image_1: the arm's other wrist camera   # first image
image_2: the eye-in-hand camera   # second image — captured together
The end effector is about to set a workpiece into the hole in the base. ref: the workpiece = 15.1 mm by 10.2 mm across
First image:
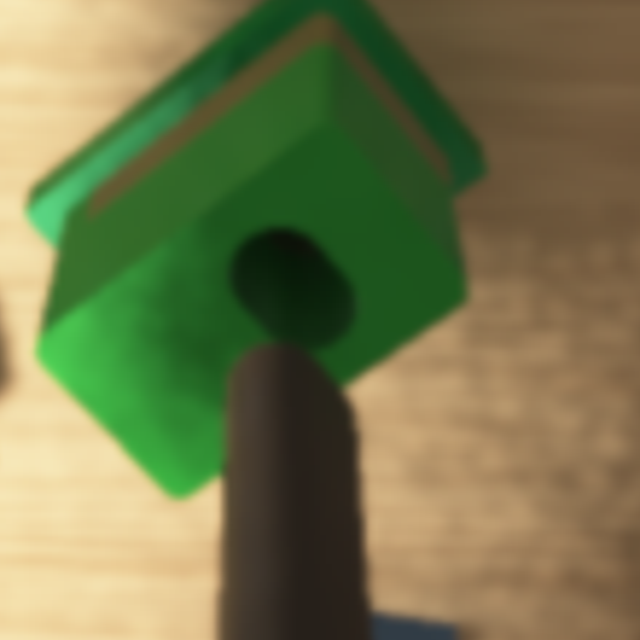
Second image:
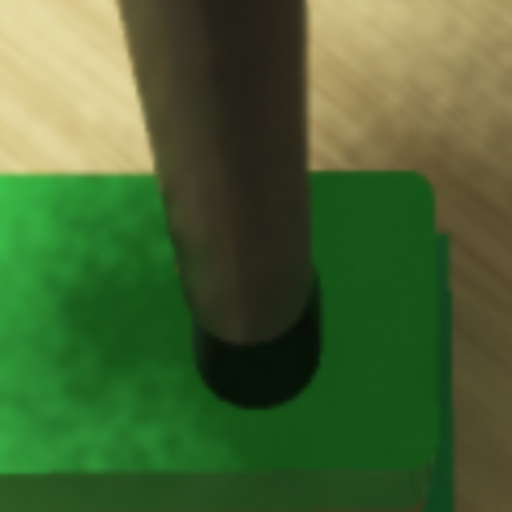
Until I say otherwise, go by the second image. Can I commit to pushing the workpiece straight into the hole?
Yes. It's lined up and straight, so guide it straight in.
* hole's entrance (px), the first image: (293, 290)
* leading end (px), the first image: (292, 405)
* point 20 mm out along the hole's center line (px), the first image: (293, 373)
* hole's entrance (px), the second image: (257, 319)
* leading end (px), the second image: (246, 249)
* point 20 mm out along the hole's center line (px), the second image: (250, 269)
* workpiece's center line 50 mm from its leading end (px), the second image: (225, 66)
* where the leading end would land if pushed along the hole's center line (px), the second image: (255, 318)
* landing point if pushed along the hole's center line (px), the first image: (291, 291)
